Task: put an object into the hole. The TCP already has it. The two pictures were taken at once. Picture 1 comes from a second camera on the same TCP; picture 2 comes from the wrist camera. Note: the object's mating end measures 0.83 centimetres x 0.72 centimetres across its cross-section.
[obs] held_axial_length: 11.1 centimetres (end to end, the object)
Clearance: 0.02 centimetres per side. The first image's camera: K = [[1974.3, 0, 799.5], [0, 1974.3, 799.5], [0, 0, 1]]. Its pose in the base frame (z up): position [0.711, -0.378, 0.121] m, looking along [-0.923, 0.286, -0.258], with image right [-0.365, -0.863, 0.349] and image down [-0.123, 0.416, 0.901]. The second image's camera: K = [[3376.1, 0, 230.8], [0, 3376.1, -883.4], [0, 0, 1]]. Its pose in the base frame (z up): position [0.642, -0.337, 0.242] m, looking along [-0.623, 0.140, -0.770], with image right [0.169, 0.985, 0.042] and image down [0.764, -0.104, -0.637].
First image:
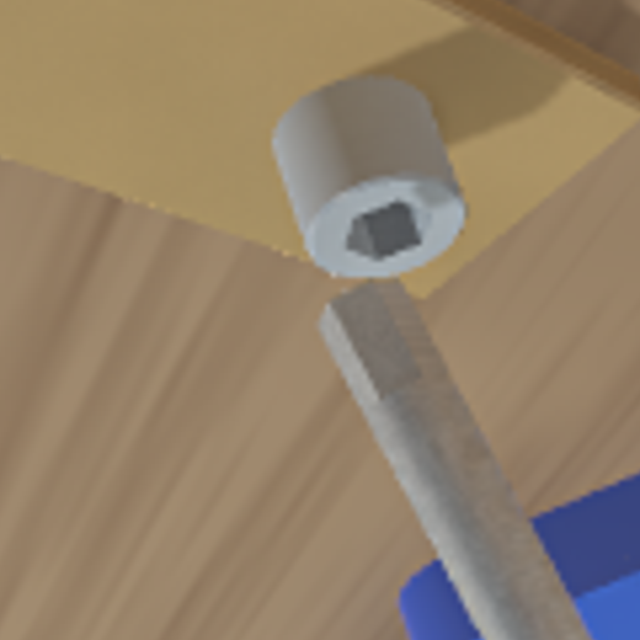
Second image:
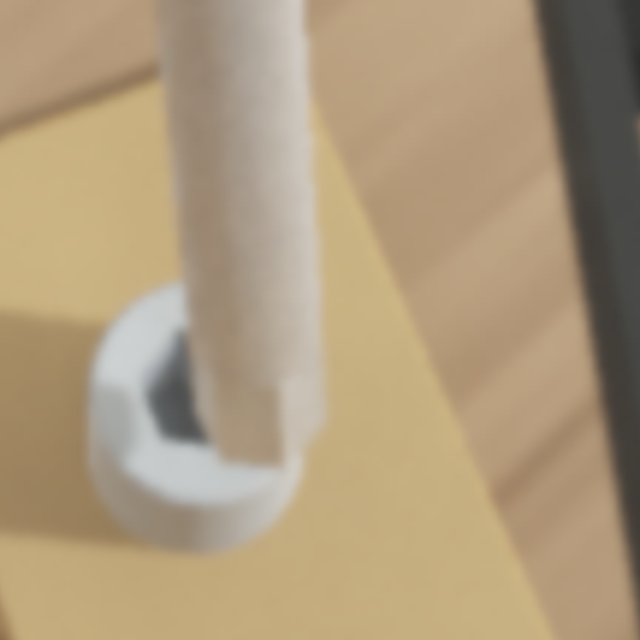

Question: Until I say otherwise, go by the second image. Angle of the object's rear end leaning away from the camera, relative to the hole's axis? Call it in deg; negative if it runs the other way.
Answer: 12.8
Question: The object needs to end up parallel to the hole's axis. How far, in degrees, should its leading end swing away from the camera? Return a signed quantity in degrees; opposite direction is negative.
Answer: 12.8
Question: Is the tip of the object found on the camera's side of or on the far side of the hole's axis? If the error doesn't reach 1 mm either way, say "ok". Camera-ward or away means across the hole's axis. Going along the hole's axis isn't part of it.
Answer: camera's side
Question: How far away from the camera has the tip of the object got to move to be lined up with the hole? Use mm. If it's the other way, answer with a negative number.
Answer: 4.2
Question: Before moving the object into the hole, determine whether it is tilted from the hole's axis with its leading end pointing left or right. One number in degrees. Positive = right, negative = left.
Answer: 6.9
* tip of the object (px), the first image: (357, 299)
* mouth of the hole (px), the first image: (388, 231)
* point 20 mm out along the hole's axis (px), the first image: (455, 419)
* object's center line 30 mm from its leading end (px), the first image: (517, 601)
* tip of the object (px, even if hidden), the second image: (261, 419)
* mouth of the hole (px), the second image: (201, 387)
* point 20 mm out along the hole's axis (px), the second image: (212, 275)
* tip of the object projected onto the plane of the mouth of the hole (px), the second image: (255, 461)
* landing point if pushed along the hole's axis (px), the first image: (330, 223)
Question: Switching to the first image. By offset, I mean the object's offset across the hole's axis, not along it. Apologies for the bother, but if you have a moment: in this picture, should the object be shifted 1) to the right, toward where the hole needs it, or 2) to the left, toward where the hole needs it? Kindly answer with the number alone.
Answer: 1
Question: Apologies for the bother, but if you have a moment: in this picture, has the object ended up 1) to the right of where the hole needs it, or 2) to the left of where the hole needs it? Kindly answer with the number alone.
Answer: 2
